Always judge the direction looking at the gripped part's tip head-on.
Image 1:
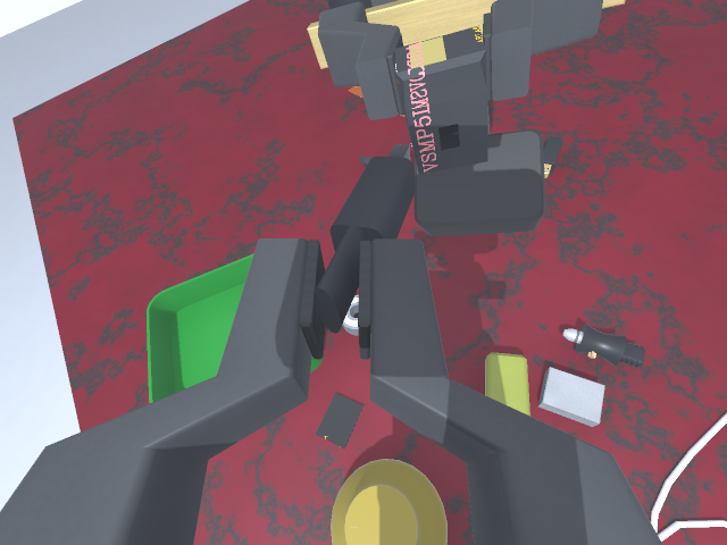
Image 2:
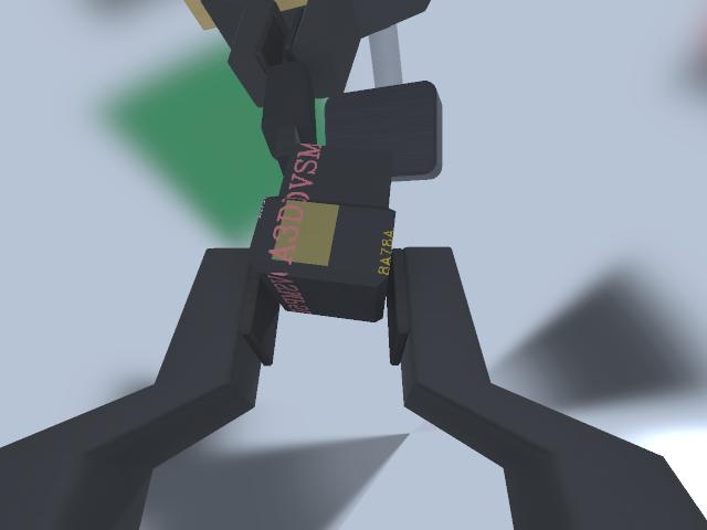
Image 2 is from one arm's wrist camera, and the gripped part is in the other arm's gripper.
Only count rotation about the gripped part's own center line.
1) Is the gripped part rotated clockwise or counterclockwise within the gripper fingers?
clockwise
